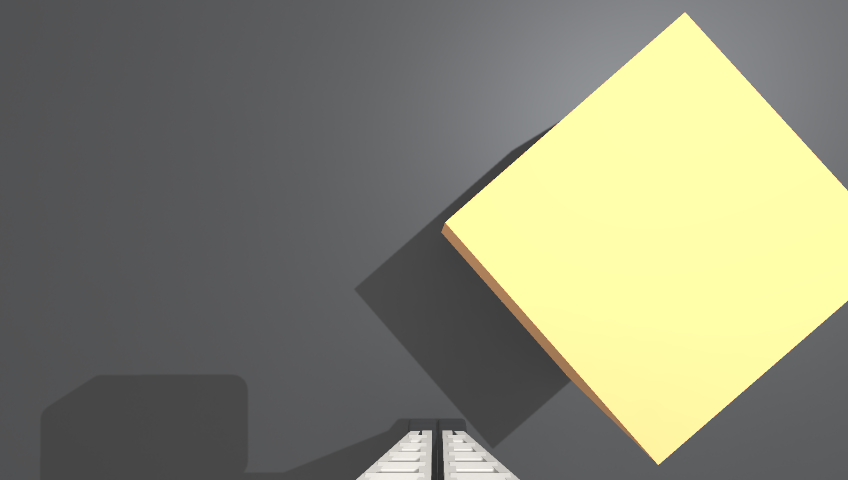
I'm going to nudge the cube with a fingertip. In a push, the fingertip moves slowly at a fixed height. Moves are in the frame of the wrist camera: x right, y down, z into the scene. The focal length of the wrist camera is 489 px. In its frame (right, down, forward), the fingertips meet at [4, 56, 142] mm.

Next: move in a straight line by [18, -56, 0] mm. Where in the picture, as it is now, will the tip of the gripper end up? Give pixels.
[500, 241]

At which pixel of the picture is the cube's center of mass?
[613, 239]

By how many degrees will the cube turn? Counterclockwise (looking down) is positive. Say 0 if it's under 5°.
-15

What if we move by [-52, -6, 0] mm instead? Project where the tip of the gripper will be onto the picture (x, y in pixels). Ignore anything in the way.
[258, 410]

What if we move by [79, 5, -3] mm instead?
[713, 452]
